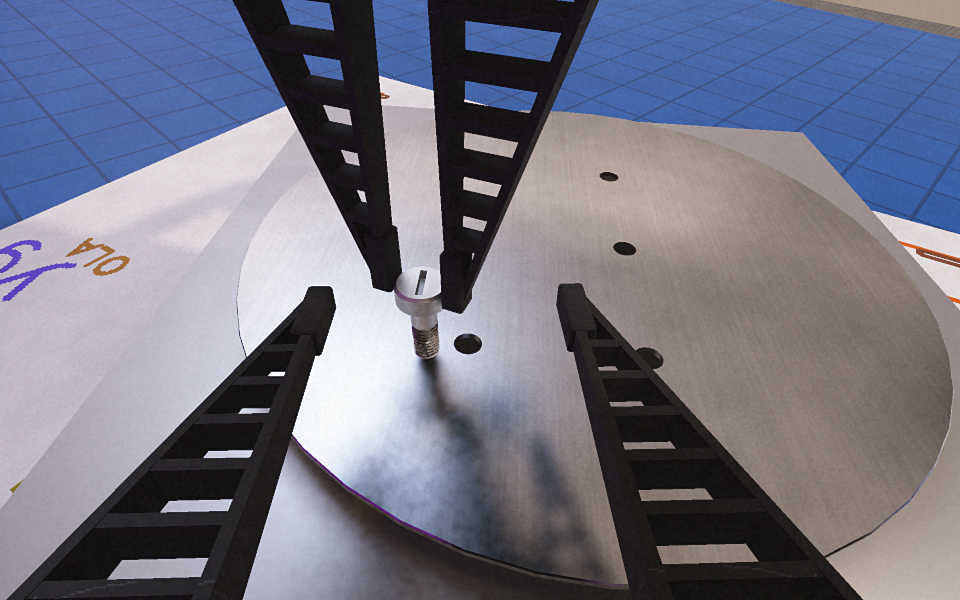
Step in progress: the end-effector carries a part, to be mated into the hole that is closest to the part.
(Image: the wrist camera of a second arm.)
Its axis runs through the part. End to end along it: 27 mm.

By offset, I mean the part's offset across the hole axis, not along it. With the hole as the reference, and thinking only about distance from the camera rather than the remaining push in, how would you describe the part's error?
Closer to the camera than the target

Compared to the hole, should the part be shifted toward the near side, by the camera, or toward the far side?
Toward the far side, 5 mm.

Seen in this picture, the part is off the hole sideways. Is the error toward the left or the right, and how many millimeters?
Toward the left, 13 mm
